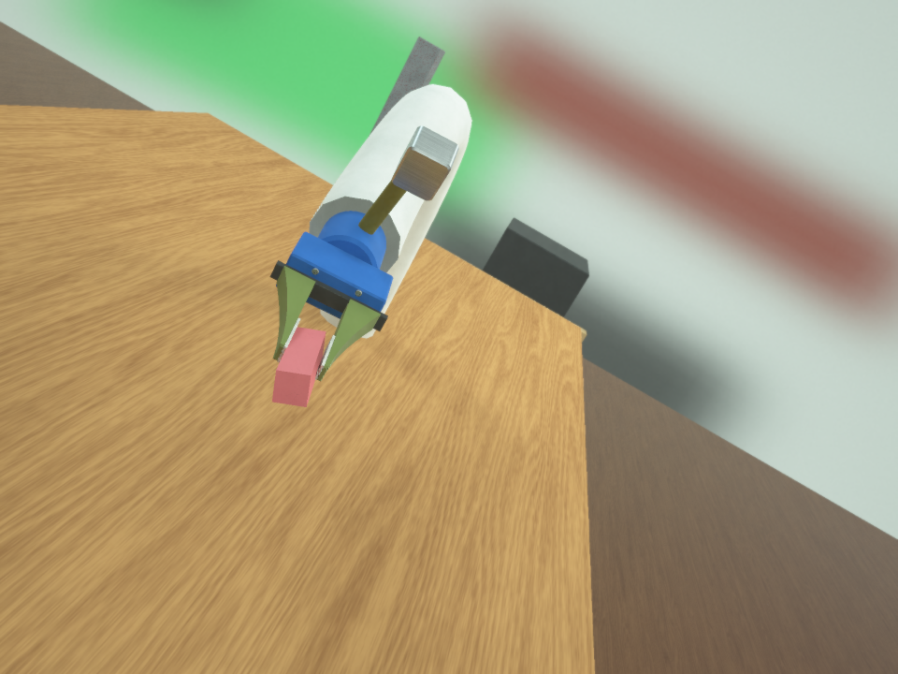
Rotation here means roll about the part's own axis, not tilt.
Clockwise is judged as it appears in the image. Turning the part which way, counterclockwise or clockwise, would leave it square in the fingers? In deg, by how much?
Clockwise, 18°
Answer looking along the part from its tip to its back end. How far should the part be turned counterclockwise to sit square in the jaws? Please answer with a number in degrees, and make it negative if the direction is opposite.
-18
